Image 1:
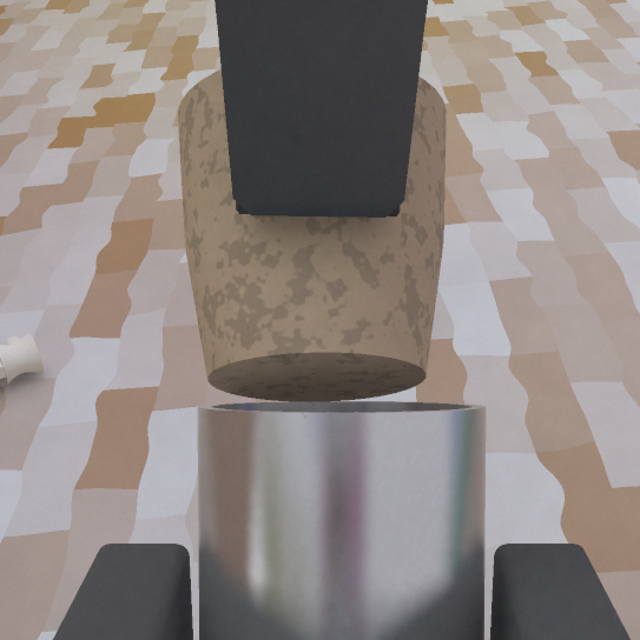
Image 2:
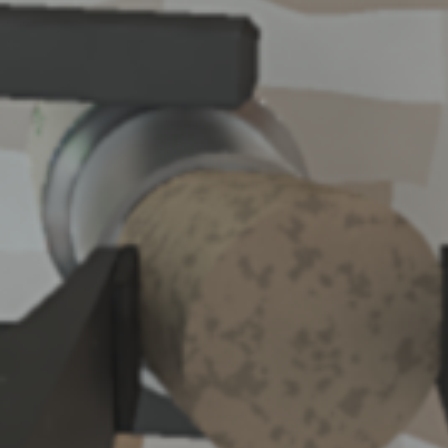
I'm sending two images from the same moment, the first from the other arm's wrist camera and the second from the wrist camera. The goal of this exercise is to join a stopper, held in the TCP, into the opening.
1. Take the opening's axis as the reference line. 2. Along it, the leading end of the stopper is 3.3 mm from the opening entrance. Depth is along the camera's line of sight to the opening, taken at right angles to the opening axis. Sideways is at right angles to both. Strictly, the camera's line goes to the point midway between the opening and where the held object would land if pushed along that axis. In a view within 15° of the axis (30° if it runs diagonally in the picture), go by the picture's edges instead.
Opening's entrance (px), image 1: (341, 406)
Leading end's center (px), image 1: (317, 379)
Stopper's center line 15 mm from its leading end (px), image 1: (315, 260)
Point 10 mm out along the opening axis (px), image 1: (341, 324)
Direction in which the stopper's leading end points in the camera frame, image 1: [0.02, 0.98, -0.18]
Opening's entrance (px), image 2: (220, 281)
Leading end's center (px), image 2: (205, 267)
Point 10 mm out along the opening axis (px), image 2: (233, 303)
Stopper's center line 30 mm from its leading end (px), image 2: (309, 332)
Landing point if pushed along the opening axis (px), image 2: (201, 260)
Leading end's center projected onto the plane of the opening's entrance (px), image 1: (317, 407)
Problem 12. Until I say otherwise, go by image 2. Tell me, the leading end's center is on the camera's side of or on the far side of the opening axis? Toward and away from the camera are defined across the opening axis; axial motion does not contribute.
Camera's side
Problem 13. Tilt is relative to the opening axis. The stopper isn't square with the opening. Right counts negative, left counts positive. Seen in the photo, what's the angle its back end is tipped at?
-13°
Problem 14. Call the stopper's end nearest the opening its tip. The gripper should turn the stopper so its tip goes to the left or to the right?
So the tip goes to the right.
